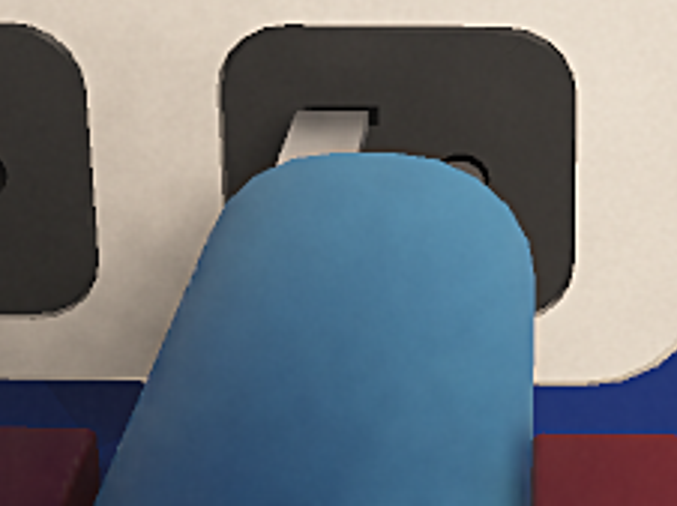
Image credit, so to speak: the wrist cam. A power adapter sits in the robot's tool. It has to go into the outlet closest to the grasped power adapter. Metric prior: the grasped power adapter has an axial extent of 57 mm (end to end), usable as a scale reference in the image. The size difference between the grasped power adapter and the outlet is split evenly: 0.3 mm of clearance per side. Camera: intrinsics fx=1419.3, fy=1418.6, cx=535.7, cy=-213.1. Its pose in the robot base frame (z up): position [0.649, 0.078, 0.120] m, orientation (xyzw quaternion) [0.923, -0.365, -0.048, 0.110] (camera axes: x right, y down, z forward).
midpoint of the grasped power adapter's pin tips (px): (392, 181)
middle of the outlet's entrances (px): (398, 178)
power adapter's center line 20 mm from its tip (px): (364, 316)
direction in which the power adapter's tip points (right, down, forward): [0.01, -0.24, 0.97]
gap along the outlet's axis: 5.2 mm
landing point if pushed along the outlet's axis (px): (398, 153)
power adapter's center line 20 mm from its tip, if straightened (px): (364, 316)

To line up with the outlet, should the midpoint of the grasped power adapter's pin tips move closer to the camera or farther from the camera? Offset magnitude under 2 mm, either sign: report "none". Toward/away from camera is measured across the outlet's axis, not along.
farther

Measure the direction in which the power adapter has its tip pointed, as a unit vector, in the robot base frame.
[0.00, 0.00, -1.00]

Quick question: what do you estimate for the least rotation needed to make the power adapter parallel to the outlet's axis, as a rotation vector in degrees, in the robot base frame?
[0, 0, 0]

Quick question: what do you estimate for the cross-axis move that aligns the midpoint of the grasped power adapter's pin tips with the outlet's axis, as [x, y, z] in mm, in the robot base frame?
[-1.8, -1.8, 0.0]

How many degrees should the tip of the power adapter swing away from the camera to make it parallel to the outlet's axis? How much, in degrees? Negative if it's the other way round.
0
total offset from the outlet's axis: 2.6 mm
